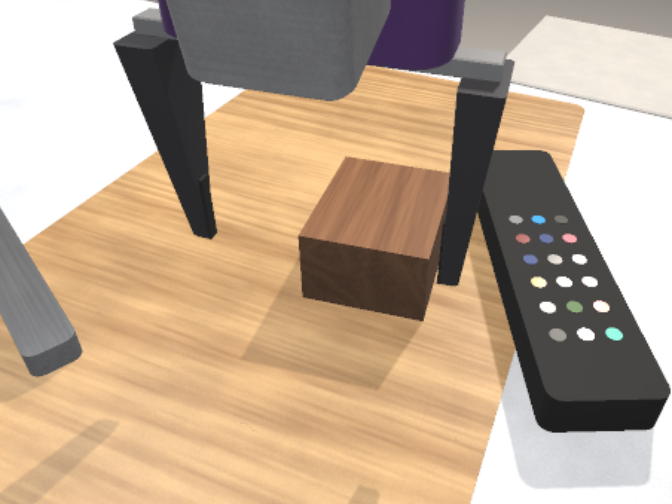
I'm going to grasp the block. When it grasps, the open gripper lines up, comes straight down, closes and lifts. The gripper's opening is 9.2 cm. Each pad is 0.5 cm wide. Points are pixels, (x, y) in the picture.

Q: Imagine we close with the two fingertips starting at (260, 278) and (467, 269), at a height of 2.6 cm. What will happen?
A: It slips out as the fingers close.
